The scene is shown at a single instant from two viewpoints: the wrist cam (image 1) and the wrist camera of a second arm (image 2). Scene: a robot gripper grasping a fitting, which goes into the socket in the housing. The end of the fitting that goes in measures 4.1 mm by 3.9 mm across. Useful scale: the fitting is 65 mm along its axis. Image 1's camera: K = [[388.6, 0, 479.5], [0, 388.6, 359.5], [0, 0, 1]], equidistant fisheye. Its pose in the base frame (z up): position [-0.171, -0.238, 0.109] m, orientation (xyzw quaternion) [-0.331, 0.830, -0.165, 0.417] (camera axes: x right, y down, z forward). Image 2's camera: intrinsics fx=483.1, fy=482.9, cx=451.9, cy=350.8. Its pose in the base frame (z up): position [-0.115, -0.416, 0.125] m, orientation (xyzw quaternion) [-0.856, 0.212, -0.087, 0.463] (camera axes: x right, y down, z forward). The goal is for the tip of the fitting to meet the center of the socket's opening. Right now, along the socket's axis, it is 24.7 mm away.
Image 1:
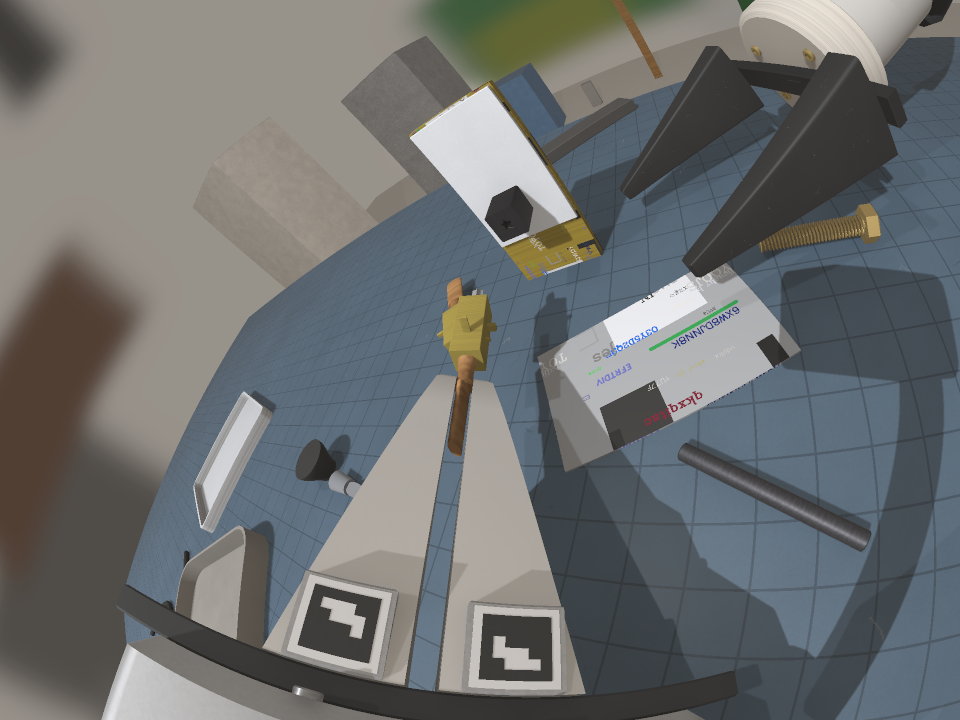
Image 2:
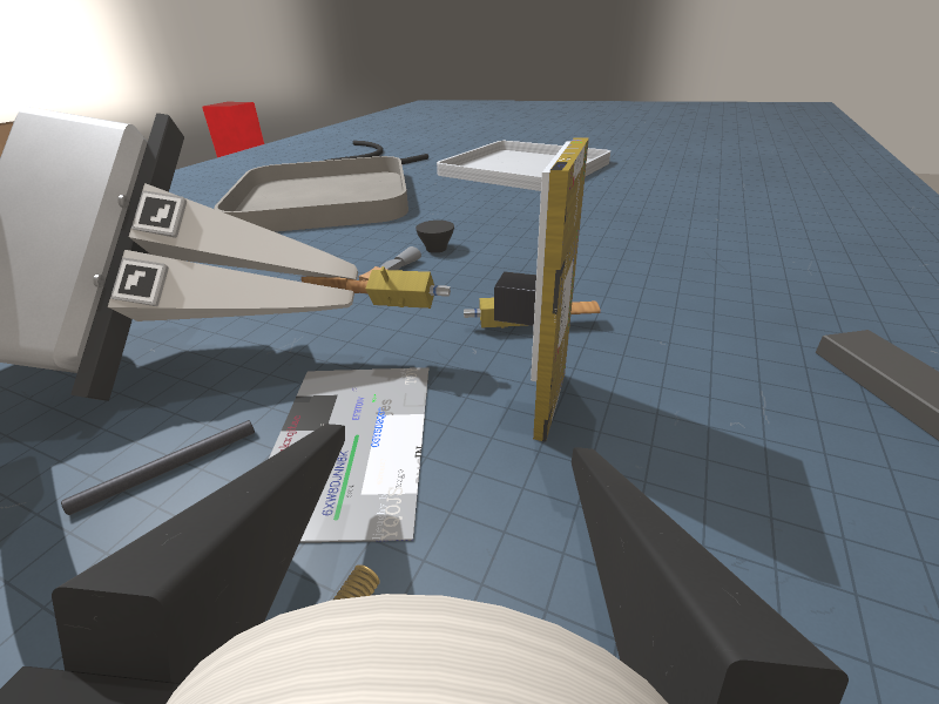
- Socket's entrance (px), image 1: (506, 224)
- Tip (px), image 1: (478, 291)
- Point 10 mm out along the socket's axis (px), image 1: (503, 239)
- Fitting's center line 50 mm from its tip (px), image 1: (461, 404)
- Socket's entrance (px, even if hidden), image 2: (499, 295)
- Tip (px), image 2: (449, 291)
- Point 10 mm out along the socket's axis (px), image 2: (472, 292)
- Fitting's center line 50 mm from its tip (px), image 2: (337, 285)
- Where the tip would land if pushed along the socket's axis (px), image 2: (509, 298)
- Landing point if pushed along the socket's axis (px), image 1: (489, 251)

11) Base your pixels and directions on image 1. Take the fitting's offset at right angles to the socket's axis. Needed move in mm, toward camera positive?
16 mm

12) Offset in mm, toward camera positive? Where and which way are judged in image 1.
-16 mm

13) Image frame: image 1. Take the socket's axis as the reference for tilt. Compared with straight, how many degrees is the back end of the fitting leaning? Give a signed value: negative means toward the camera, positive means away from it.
-3.3°

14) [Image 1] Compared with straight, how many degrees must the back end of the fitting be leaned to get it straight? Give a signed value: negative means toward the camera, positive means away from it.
+3.3°

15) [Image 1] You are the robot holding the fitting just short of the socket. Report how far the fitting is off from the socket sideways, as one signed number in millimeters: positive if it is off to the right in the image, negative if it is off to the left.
-4 mm

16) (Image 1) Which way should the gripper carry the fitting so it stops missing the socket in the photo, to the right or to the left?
It should carry it to the right.

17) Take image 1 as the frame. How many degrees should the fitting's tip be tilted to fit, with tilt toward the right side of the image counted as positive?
5.1°

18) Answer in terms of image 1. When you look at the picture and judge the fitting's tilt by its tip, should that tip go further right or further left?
The tip should go further right.

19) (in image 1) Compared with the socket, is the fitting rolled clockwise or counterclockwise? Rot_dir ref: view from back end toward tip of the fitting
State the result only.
Clockwise
